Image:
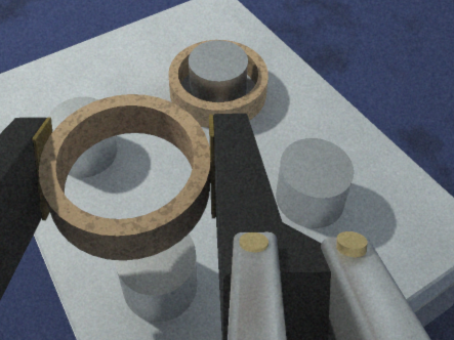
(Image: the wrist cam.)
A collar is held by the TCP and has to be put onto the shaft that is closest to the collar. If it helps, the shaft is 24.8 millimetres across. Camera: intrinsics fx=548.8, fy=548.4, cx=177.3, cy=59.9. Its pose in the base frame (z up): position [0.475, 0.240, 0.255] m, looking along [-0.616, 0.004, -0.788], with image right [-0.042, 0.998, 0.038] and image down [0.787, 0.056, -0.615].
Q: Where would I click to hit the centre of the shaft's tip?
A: [155, 255]

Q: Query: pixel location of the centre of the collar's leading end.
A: [129, 184]

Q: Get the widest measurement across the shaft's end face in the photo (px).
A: 81 px

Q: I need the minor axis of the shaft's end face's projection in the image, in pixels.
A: 75 px

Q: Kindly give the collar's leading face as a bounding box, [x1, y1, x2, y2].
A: [48, 122, 209, 260]

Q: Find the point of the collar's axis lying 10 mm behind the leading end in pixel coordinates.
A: [125, 161]

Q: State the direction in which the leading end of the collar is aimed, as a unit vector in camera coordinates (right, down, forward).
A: [0.03, 0.72, 0.69]

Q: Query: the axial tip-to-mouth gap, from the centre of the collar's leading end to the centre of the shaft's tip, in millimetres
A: 36.1 mm

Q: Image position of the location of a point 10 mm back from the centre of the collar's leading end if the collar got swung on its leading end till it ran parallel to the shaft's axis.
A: [125, 161]

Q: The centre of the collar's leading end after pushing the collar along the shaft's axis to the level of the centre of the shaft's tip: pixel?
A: [141, 250]

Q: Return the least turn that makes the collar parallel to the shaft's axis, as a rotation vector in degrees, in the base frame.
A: [1, 0, 0]

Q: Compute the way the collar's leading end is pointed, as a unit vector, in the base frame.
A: [0.14, 0.08, -0.99]

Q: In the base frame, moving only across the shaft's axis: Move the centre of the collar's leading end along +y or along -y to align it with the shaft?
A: +y

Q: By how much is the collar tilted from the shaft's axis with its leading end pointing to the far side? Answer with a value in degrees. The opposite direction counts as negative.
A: 0

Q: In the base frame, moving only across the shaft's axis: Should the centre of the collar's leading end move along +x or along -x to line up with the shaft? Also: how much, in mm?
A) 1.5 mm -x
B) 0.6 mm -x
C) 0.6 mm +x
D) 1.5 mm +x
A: D

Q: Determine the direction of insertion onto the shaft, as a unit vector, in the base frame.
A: [0.14, 0.09, -0.99]

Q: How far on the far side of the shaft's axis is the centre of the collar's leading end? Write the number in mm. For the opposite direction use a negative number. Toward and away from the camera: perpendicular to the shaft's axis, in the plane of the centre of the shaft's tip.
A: 2.5
